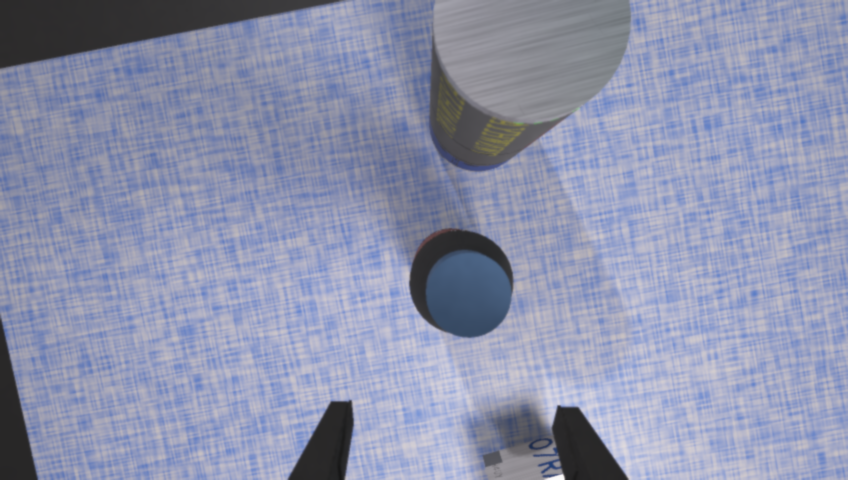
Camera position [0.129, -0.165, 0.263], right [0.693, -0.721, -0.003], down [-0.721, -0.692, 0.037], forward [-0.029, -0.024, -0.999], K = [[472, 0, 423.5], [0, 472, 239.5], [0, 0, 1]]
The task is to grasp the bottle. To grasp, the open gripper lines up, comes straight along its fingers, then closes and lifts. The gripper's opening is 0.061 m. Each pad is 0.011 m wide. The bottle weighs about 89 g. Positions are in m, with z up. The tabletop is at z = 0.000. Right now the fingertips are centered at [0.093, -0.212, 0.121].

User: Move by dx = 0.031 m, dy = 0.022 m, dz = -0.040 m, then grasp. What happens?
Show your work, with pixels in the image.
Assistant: Open fingertips: [384, 273] and [542, 277]
Their height above the table: 0.081 m
Way in: clear.
The fingers overlap it by 0.032 m from their tips.
Width at the pads: 0.038 m
Once gripped, the pads press on it about 25° from head-on.
Weight: about 89 g
Center of mass: [456, 274]
The pads can hold that.
Answer: It's held firmly, and lifts cleanly.
